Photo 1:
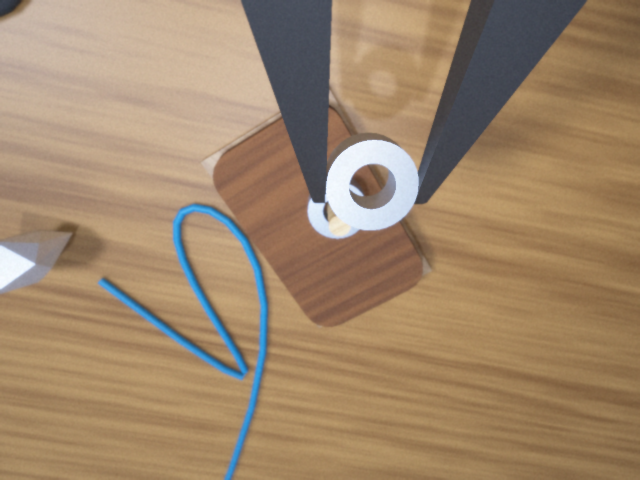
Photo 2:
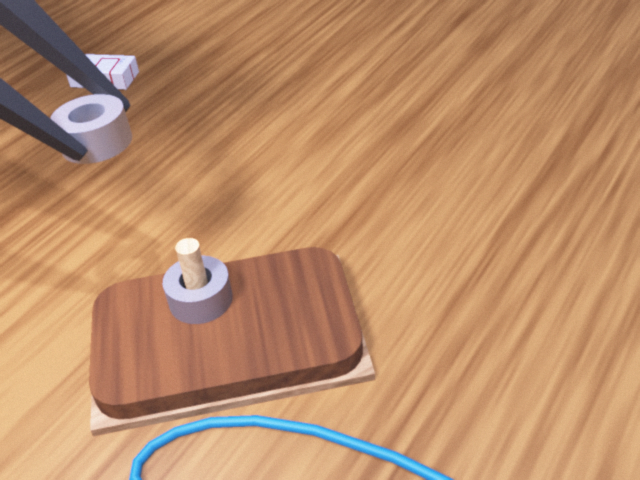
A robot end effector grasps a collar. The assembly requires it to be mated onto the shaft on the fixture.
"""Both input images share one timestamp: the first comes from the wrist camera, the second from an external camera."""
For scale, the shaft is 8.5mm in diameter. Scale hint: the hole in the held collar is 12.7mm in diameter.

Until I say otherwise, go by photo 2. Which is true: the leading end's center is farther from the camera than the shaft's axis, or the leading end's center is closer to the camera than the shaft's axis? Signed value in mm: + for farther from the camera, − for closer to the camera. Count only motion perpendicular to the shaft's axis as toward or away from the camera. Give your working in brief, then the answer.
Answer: Photo 2: leading end at (97,144), shaft at (187,246)
Photo 1: leading end at (366,175), shaft at (339,226)
Let g be the gap along the axis, d the offset away from photo 2's camera, and s the offset to the right in photo 2
s ≈ -20.1 mm
In photo 2 it looks 42.3 mm out along the axis: 0.76 g + 0.65 d + 0.03 s = 42.3
In photo 1 it looks 9.7 mm across the axis (right is positive): 0.85 d + 0.53 s = 9.7
Solving: g = 36.0 mm, d = 23.9 mm
Answer: 23.9
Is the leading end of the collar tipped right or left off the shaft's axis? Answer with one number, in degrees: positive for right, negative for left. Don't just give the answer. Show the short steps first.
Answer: Leading end at (97,144)
10 mm back along its center line: (88,119)
If it were straight, that would be at (89,119)
The difference has a component of 0.6 px left
At about 3.02 px/mm, that's 0.6 / 3.02 = 0.2 mm
Its rear end leans asin(0.2 / 10) = 1° that way, so its leading end points right
Answer: 1
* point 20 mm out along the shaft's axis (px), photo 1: (342,247)
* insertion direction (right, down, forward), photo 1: [-0.01, -0.41, 0.91]
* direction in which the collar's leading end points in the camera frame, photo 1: [-0.03, -0.37, 0.93]
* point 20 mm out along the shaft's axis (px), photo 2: (176,203)
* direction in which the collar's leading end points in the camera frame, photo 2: [0.10, 0.76, 0.64]
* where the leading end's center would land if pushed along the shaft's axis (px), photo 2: (122,221)
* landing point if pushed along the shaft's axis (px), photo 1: (356,146)
